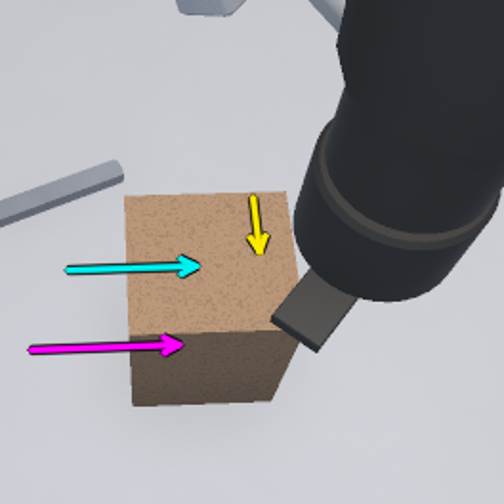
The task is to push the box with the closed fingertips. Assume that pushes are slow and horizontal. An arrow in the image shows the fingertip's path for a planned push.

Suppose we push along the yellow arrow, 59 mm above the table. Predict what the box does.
It slides, and turns clockwise by about 20° (seen from above).
